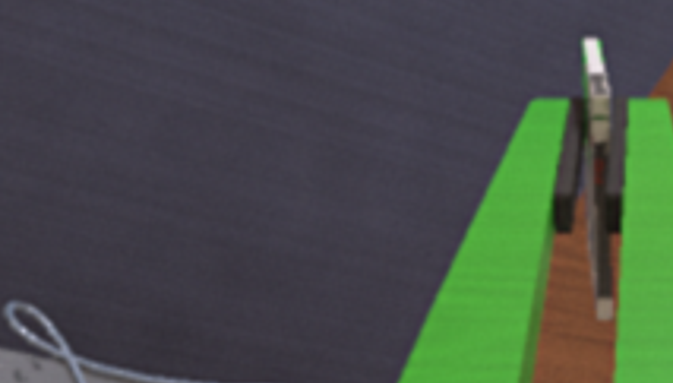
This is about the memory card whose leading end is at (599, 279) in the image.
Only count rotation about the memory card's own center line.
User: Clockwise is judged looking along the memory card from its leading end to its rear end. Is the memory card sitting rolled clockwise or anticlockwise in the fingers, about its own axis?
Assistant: Clockwise
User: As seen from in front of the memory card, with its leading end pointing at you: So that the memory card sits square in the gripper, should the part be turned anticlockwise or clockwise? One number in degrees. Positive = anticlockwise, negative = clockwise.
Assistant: 6
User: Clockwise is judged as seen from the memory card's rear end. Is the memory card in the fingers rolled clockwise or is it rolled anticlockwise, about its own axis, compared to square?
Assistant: Anticlockwise
